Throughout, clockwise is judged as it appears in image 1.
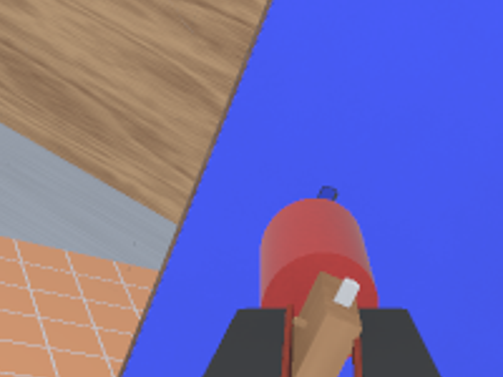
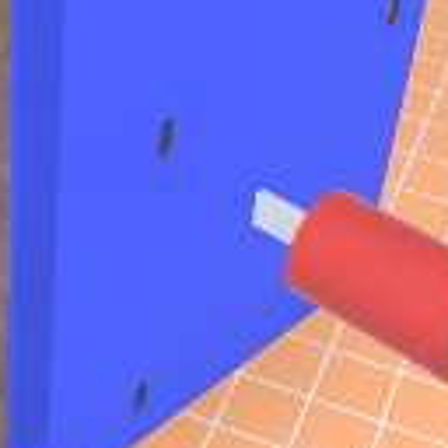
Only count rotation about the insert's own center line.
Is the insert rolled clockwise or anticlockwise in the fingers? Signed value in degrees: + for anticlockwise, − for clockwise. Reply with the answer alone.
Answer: -25
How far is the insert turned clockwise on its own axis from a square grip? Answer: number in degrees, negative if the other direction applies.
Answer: 25
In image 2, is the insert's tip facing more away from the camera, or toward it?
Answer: away
